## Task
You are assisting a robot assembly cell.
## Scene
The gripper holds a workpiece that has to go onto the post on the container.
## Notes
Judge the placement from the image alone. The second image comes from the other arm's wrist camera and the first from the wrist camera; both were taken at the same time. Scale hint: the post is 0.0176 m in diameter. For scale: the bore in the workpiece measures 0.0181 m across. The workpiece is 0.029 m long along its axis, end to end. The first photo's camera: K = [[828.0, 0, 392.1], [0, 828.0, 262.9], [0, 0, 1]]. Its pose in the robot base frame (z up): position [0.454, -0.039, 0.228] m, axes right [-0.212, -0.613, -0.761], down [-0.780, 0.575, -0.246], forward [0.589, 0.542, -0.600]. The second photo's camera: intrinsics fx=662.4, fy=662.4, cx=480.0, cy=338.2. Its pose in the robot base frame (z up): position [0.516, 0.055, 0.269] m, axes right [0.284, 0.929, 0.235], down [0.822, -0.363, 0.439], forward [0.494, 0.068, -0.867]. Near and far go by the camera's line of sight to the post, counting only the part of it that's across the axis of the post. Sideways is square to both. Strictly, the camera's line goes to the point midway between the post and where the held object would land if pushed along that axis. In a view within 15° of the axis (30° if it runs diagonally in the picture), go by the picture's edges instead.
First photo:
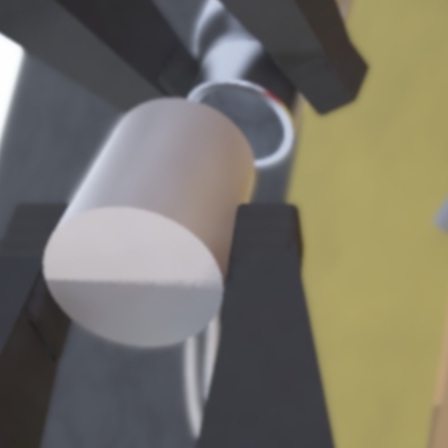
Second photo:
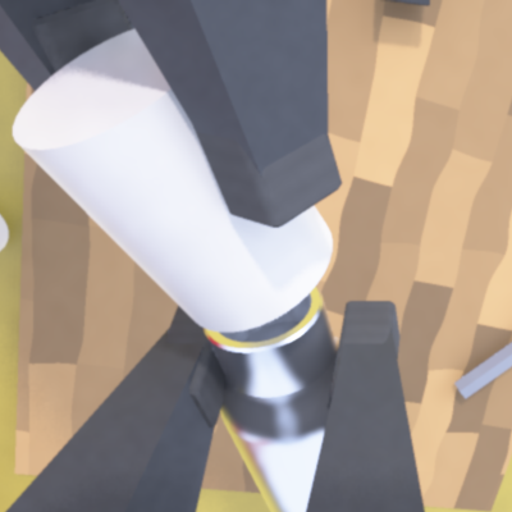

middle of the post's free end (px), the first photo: (239, 126)
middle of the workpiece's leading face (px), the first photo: (183, 163)
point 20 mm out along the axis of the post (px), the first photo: (205, 219)
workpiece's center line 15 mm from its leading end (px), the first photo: (160, 219)
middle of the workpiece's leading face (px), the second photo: (260, 269)
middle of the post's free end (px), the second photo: (262, 308)
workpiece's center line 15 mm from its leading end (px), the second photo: (191, 183)
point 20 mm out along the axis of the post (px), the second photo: (218, 192)
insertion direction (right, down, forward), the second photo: [0.05, 0.71, 0.71]
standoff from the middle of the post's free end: 10.7 mm
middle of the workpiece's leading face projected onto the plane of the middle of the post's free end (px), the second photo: (281, 327)
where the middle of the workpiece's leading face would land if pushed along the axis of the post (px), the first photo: (203, 116)
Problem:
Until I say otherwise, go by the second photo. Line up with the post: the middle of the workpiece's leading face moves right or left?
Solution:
left
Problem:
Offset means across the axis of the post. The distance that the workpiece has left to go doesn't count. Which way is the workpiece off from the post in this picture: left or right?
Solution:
right
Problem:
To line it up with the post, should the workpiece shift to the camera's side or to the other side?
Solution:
the other side
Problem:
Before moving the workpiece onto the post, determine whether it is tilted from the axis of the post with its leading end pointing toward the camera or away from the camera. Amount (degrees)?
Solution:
1 deg away
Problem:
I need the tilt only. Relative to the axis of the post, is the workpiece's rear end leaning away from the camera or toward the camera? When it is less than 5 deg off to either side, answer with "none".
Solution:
none
